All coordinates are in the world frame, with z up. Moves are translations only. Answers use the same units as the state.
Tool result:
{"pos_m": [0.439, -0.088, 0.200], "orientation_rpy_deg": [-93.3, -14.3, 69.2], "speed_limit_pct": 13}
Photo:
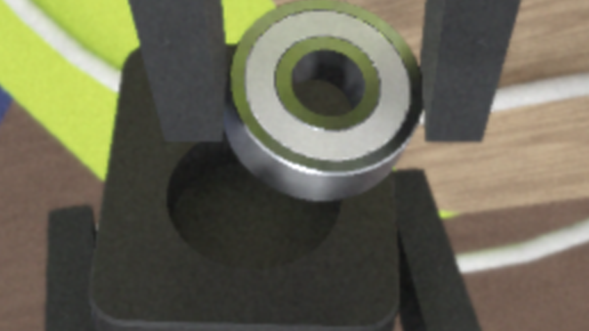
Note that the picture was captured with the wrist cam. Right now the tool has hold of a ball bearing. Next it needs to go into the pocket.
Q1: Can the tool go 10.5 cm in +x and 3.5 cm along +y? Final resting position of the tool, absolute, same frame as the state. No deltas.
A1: [0.544, -0.053, 0.200]
